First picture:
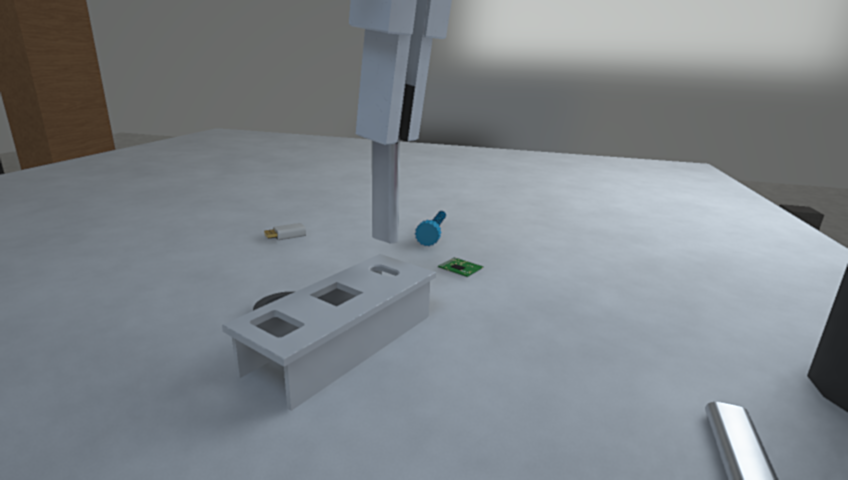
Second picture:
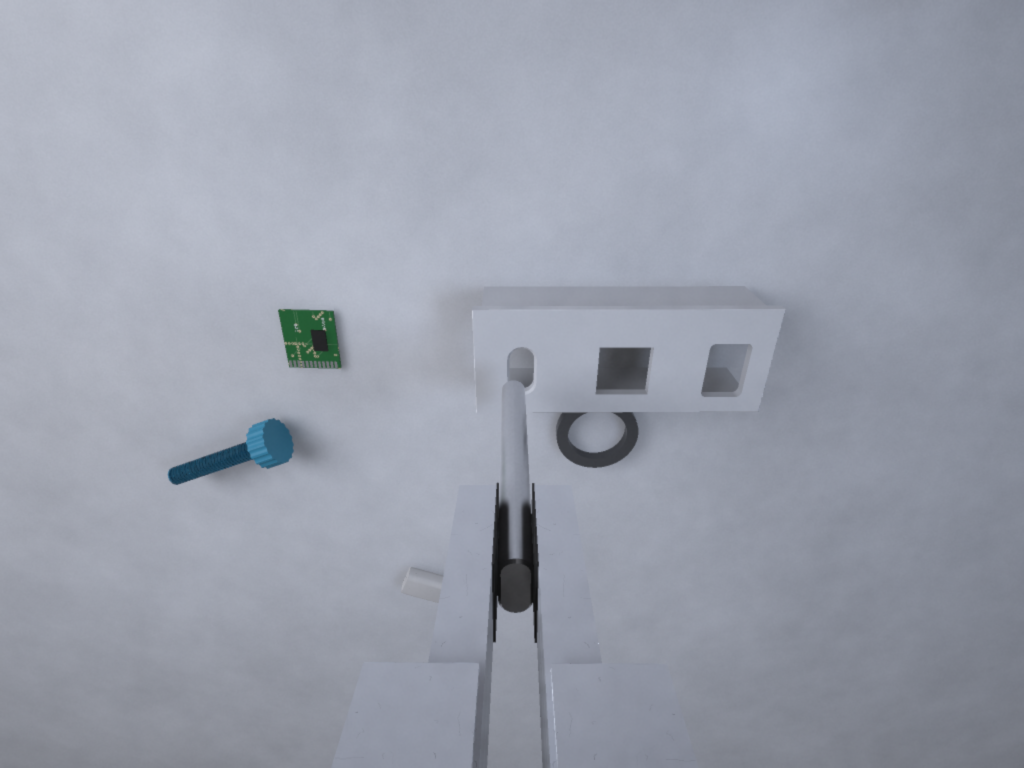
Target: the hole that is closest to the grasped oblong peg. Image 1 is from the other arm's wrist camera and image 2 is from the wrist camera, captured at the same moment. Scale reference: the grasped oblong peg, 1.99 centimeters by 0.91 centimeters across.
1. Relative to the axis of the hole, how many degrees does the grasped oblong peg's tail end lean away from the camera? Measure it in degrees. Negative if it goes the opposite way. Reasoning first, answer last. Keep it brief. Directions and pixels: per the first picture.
If it were straight, the grasped oblong peg would be seen about 69° from end-on
It's seen about 69° from end-on
Its tail end leans 69 - 69 = 0°
Final answer: 0

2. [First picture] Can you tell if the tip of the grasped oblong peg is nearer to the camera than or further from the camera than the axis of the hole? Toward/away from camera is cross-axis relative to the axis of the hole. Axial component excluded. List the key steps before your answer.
The first picture: tip at (385, 239), hole at (383, 270)
The second picture: tip at (513, 401), hole at (521, 371)
Let g be the gap along the axis, d the offset away from the first picture's camera, and s the offset to the right in the first picture
s ≈ 0.7 mm
In the first picture it looks 20.3 mm out along the axis: 0.91 g + 0.42 d = 20.3
In the second picture it looks -3.9 mm across the axis (right is positive): -0.8 d - 0.61 s = -3.9
Solving: g = 20.3 mm, d = 4.3 mm
Final answer: Further
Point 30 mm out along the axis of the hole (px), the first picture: (384, 227)
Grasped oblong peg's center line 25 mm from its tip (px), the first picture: (385, 203)
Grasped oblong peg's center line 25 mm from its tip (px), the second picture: (513, 437)
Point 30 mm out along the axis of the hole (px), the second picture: (523, 409)
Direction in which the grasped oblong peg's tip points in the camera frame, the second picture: [0.00, -0.49, 0.87]
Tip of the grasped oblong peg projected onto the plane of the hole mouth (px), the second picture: (513, 376)
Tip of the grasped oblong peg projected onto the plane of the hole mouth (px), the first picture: (384, 267)

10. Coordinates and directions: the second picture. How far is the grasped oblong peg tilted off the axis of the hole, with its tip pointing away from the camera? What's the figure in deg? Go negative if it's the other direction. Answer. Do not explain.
0
